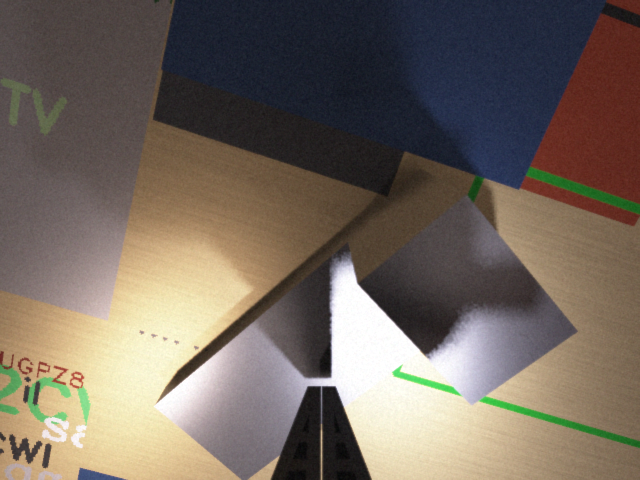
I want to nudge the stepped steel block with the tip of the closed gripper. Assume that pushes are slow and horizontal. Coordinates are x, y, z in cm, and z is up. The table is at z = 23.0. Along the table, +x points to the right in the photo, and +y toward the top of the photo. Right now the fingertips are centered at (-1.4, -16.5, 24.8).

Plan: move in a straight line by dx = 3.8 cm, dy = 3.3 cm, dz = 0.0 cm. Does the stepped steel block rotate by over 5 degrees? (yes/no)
yes

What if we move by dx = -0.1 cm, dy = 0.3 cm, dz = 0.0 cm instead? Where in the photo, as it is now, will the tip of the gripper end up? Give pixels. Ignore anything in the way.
(320, 386)

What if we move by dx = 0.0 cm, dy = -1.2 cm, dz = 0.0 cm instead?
(321, 425)

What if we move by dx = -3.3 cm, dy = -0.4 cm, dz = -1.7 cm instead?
(230, 374)
